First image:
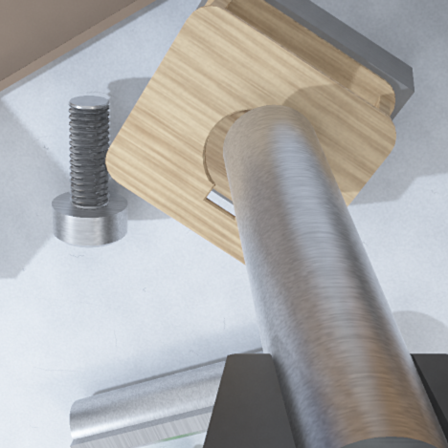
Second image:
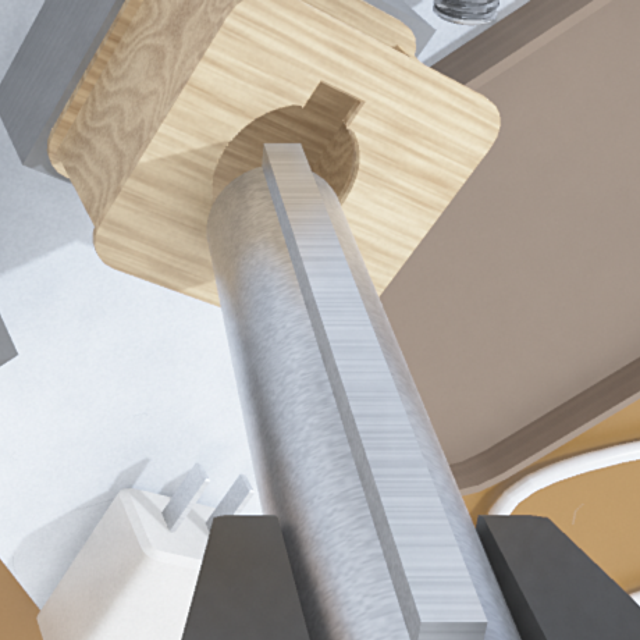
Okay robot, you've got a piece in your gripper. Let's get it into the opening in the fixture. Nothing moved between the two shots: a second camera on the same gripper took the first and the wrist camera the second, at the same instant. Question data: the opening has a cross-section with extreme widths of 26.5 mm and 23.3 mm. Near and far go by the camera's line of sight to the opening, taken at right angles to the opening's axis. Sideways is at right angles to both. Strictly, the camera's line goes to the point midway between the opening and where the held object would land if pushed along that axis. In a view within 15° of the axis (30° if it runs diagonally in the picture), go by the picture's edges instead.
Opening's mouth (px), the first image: (255, 159)
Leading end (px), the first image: (269, 148)
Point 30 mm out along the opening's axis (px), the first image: (235, 208)
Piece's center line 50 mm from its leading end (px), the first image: (308, 273)
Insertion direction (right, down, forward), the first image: [0.25, -0.42, 0.87]
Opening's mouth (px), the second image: (285, 176)
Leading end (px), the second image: (274, 227)
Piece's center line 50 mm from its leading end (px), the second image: (330, 410)
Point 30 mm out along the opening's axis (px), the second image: (368, 284)
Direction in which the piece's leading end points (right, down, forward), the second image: [0.00, -0.53, 0.85]
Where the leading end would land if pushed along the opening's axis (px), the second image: (259, 207)
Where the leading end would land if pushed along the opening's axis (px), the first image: (273, 140)
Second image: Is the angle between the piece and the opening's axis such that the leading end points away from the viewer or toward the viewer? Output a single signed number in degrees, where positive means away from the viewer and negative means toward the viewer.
14
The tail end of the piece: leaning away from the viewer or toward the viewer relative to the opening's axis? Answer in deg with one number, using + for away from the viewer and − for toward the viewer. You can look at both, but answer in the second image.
-14
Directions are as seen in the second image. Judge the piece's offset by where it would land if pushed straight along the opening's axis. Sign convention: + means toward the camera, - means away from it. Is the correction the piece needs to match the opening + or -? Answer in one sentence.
The correction is +.
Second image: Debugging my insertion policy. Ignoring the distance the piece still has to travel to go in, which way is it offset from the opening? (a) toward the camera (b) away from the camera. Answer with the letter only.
b
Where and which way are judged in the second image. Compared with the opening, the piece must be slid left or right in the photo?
Right
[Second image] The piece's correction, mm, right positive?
5.9 mm
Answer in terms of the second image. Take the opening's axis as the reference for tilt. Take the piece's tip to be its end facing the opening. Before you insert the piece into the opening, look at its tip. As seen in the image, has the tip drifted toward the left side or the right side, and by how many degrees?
The right side, 8 degrees
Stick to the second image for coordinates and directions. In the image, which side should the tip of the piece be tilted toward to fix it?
Left
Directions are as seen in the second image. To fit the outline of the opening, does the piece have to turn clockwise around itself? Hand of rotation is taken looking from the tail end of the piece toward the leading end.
Yes
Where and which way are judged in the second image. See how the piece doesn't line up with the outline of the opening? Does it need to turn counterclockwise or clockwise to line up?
clockwise
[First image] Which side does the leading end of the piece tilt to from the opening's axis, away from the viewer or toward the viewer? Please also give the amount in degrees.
Toward, 2°
